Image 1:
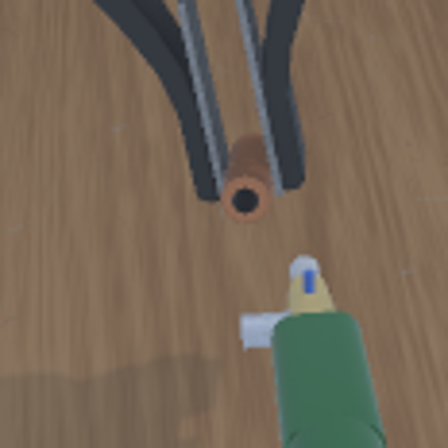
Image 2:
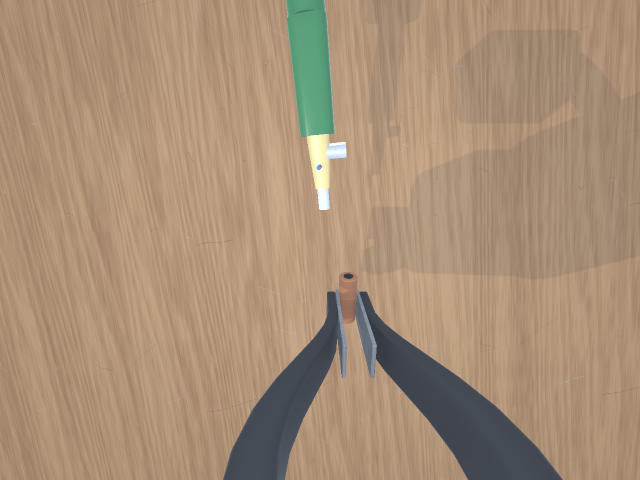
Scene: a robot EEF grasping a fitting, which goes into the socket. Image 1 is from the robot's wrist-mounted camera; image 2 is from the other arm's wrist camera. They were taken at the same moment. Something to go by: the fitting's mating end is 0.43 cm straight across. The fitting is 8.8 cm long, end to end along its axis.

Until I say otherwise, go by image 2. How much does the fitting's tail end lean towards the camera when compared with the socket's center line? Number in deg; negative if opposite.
1
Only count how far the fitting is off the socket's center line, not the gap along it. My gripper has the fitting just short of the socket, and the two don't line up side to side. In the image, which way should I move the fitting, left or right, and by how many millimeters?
Right, 10.7 mm
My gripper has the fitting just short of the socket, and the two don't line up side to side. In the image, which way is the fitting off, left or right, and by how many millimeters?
Left, 10.7 mm
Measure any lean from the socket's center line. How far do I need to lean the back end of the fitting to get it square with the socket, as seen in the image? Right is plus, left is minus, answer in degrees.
5°
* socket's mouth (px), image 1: [245, 200]
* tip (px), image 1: [304, 269]
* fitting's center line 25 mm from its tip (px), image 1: [315, 338]
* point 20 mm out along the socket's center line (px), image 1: [237, 246]
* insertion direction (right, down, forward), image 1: [-0.01, -0.34, 0.94]
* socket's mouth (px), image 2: [348, 276]
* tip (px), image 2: [324, 208]
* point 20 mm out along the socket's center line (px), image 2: [350, 234]
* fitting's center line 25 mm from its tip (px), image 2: [318, 141]
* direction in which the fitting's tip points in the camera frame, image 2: [0.10, 0.92, 0.39]
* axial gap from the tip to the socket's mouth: 30.8 mm
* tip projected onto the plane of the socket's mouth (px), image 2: [324, 275]
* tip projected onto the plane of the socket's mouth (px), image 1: [309, 196]
